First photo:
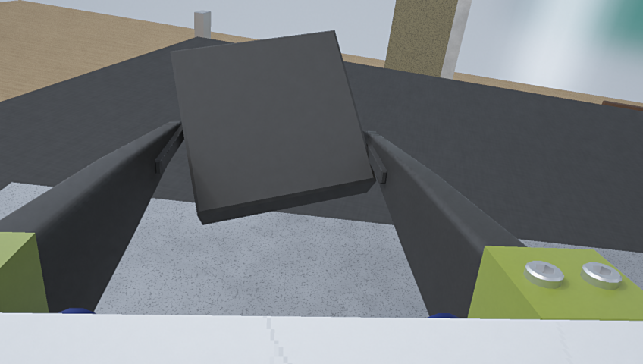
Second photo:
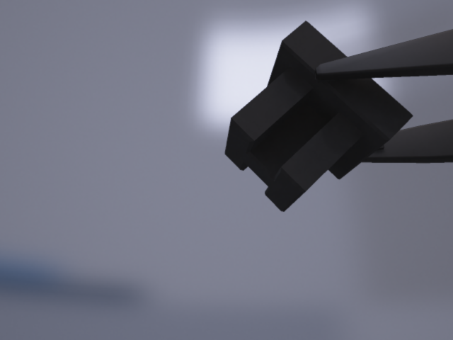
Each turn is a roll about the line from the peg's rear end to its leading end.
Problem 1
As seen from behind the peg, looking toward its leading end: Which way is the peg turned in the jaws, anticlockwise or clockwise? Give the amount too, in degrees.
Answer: Anticlockwise, 14°
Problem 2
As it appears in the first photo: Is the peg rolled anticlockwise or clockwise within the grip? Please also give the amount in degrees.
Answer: Anticlockwise, 14°
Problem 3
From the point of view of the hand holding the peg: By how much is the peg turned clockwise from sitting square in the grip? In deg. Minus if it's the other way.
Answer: -14
